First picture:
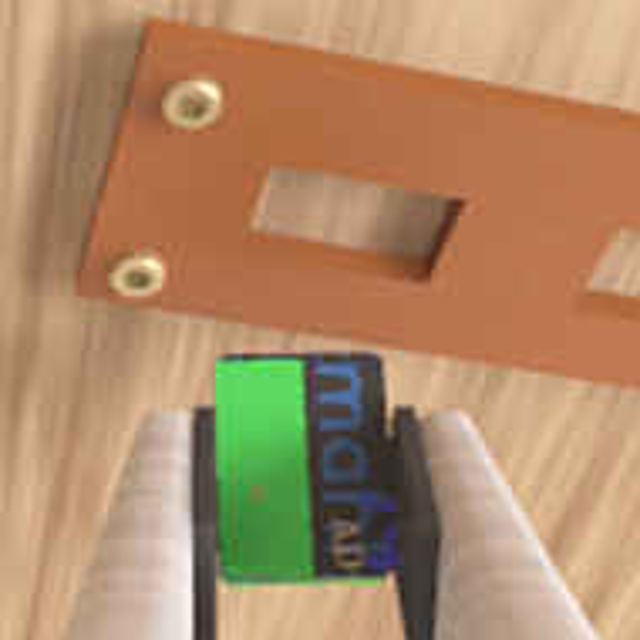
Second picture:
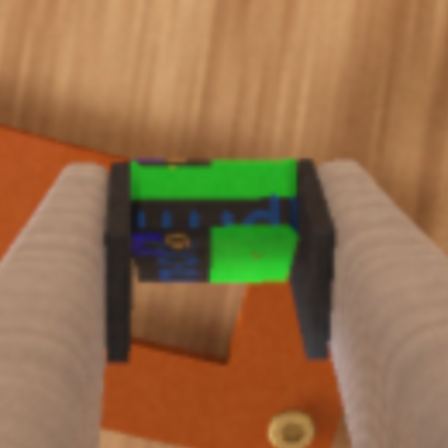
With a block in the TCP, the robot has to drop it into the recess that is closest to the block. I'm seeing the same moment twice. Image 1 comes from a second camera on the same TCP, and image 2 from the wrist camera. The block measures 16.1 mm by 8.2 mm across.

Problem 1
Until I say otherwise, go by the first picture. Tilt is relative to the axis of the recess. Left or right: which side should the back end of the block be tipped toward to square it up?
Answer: Right
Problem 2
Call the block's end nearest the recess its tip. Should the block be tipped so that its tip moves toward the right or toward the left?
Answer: Its tip should move toward the left.
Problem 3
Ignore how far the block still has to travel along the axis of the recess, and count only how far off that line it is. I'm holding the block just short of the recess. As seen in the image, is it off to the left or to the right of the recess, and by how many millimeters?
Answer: To the left, 7 mm
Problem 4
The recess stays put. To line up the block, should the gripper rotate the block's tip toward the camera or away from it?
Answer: Rotate the tip 26.3° away from the camera.
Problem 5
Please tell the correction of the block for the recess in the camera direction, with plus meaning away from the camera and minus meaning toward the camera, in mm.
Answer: -8 mm
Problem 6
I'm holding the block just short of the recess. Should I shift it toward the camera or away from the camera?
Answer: I should shift it toward the camera.
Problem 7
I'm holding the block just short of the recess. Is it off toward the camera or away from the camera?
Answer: It's off away from the camera.
